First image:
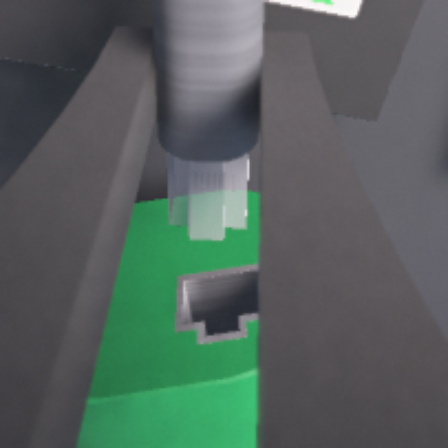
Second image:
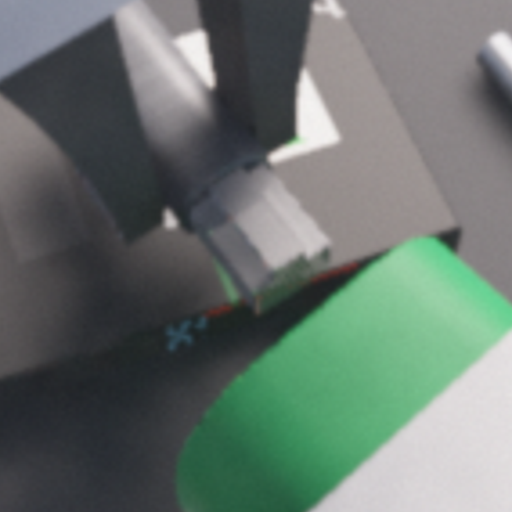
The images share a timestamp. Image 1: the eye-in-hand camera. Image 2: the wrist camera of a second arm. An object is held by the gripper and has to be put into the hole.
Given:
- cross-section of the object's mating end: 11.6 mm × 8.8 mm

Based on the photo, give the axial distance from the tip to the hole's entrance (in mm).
11

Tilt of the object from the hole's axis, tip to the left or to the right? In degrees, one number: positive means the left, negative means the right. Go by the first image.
9

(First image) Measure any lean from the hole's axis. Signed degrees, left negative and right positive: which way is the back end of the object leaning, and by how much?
+9°

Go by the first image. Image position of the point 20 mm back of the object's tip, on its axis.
(208, 104)

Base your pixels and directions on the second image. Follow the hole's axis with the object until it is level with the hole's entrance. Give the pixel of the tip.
(357, 339)

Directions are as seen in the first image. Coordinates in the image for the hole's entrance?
(221, 296)

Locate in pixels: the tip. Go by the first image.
(209, 209)

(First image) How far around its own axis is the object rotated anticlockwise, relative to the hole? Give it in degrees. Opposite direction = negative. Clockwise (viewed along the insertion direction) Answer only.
-5

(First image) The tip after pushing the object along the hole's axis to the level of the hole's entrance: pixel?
(220, 262)

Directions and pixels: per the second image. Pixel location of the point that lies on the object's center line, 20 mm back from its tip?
(207, 171)

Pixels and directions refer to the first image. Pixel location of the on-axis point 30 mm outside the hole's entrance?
(188, 142)

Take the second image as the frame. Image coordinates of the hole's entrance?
(360, 317)

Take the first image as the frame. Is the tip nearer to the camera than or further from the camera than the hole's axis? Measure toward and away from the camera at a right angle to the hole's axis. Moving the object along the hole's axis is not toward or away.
Further

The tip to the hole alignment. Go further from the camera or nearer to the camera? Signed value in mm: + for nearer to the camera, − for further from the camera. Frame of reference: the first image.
6

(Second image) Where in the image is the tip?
(294, 280)

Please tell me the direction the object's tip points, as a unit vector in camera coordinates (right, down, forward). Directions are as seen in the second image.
[0.57, 0.72, -0.39]

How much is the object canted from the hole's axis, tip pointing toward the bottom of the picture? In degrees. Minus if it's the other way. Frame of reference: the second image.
8
